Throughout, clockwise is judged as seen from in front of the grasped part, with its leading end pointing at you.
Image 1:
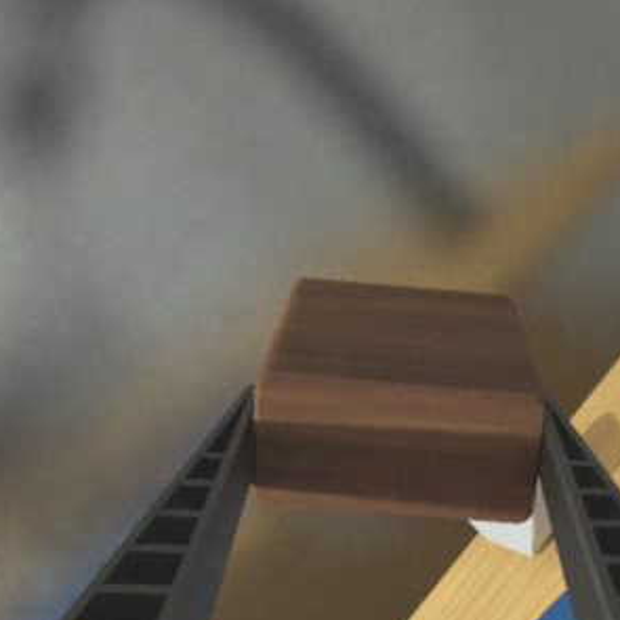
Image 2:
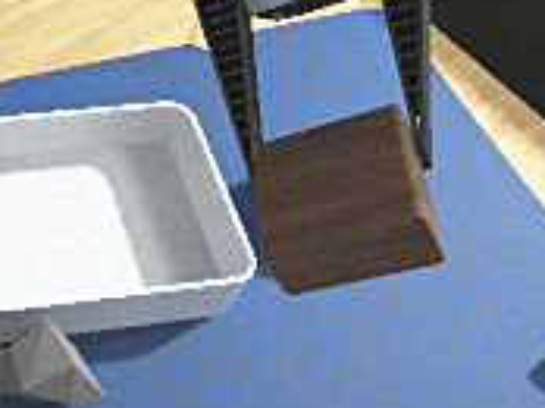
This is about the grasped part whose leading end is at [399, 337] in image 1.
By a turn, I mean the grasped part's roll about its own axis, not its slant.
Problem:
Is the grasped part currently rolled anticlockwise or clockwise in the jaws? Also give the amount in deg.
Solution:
4° anticlockwise

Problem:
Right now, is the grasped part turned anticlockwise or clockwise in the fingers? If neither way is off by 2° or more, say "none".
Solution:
Anticlockwise

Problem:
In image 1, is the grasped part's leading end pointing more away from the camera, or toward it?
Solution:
Away
